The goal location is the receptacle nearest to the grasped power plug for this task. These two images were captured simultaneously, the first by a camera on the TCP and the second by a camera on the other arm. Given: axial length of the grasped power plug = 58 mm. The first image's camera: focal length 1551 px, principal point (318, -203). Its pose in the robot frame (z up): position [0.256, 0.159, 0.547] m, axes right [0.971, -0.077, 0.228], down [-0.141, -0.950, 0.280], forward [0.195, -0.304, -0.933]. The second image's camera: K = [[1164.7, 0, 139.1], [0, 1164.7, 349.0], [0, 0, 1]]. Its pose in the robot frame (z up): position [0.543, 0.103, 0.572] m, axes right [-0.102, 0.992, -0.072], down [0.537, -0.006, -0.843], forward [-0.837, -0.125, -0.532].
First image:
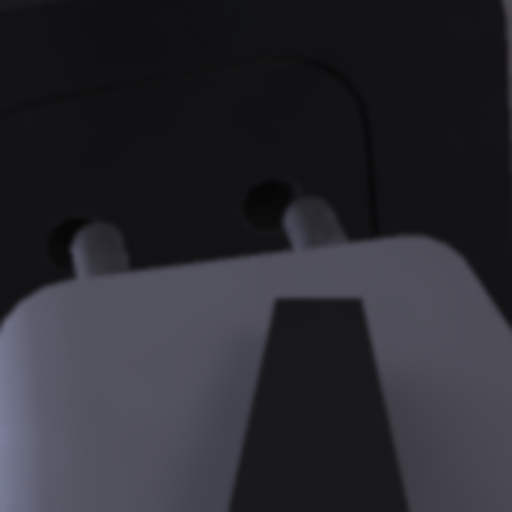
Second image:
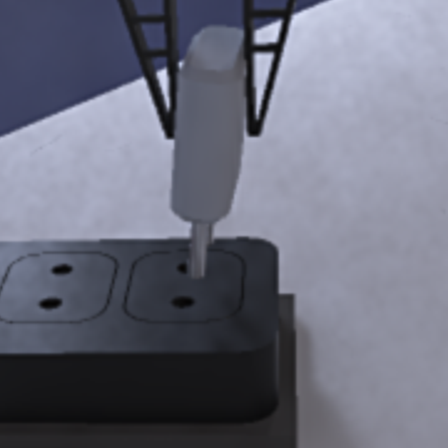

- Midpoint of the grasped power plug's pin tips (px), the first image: (203, 229)
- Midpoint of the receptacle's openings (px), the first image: (175, 226)
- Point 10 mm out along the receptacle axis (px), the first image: (191, 285)
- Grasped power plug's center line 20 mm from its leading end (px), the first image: (241, 341)
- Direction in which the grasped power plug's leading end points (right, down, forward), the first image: [-0.22, -0.17, 0.96]
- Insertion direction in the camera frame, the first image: [-0.23, -0.28, 0.93]
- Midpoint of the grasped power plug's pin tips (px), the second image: (200, 259)
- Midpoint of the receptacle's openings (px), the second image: (185, 284)
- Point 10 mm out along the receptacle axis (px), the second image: (183, 251)
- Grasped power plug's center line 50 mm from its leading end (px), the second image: (215, 78)
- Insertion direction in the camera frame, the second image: [0.07, 0.84, 0.53]
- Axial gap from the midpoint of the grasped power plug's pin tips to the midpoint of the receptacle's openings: 8.7 mm
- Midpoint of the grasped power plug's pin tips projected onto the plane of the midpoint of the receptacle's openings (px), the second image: (201, 287)
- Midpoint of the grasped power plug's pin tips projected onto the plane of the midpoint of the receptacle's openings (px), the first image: (189, 180)

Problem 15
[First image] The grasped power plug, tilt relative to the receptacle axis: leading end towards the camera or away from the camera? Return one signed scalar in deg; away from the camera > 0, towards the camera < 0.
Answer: +7

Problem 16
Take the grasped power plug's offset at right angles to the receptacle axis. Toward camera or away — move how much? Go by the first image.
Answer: 4.3 mm away from the camera.

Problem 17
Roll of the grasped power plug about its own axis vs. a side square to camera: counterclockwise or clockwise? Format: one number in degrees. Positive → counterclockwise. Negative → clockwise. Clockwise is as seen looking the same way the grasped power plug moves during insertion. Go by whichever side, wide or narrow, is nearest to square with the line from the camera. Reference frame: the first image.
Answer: -14

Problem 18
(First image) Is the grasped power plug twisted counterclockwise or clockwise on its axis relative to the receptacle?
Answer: Clockwise
